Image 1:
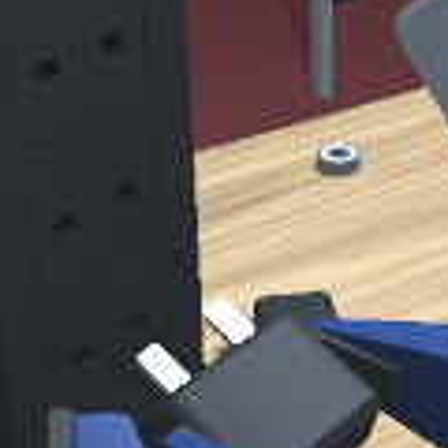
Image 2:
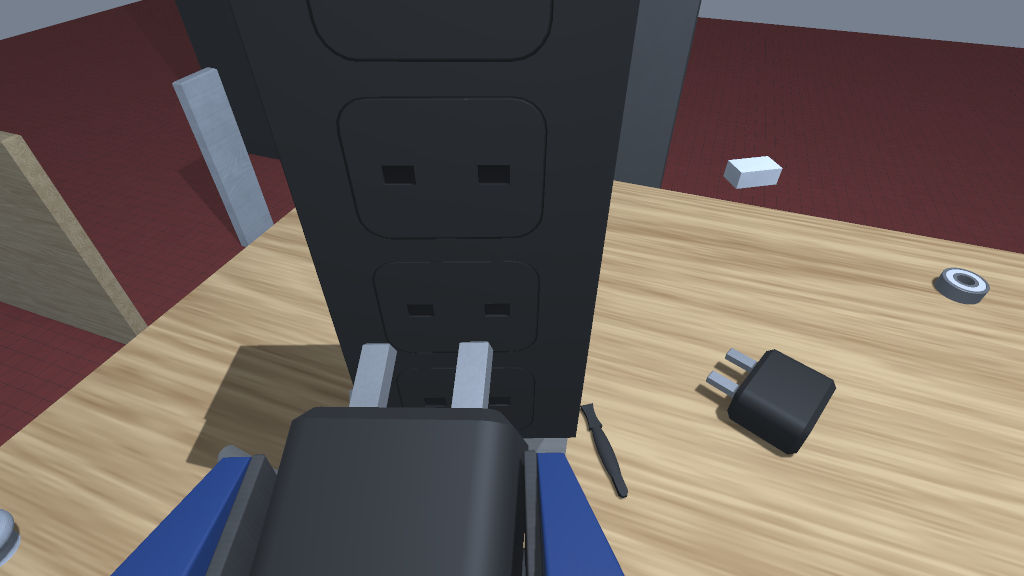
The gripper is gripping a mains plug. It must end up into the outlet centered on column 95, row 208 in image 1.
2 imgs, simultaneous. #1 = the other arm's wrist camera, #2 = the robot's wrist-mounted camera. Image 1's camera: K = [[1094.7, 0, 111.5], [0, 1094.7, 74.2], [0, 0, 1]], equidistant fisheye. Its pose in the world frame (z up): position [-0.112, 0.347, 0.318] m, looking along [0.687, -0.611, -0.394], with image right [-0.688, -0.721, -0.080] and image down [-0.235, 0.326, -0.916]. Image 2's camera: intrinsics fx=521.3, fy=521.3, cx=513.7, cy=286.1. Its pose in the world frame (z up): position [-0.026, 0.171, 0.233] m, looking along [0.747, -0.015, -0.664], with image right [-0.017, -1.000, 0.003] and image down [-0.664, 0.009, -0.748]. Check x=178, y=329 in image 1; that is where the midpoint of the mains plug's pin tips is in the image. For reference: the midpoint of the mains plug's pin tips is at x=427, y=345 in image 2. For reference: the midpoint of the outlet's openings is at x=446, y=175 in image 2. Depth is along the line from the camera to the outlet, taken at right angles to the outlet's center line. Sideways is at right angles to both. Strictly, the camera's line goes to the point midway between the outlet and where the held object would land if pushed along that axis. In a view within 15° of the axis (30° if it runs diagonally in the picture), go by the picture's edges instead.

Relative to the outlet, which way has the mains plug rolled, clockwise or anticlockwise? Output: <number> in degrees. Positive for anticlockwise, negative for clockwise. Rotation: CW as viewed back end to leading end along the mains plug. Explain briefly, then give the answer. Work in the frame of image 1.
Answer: Across its leading end, its midline runs from x=135, y=359 to x=220, y=300
Matched to the outlet, that would run from x=136, y=353 to x=218, y=307
So it's rolled about 11° anticlockwise
=> 11
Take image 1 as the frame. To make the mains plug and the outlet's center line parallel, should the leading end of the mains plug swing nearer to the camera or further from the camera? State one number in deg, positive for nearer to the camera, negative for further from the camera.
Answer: -10
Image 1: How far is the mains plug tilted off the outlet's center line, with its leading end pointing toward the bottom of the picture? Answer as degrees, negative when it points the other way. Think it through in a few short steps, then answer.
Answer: Leading end at x=178, y=329
30 mm back along its center line: x=257, y=408
If it were straight, that would be at x=269, y=376
The difference has a component of 35.9 px toward the bottom of the picture
At about 4.09 px/mm, that's 35.9 / 4.09 = 8.8 mm
Its back end leans asin(8.8 / 30) = 17° that way, so its leading end points toward the top of the picture
=> -17
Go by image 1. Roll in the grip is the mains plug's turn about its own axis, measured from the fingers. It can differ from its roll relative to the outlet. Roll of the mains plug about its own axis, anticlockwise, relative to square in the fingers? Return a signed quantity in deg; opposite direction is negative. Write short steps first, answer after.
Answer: Across its leading end, its midline runs from x=135, y=359 to x=220, y=300
Square in the fingers, that would run from x=136, y=352 to x=218, y=307
So it's rolled about 12° anticlockwise
=> 12
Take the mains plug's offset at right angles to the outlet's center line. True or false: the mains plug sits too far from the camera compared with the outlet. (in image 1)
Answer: True
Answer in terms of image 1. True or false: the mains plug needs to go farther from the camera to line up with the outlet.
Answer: False
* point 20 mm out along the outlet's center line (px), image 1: x=149, y=233
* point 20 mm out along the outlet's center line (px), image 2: x=438, y=224
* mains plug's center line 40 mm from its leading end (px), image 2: x=394, y=553
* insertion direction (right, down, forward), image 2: [-0.02, -0.66, 0.75]
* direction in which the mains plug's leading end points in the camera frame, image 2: [0.07, -0.87, 0.48]
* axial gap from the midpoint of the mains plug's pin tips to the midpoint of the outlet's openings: 32.0 mm
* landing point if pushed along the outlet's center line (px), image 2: x=440, y=253
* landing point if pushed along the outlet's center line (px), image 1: x=94, y=285
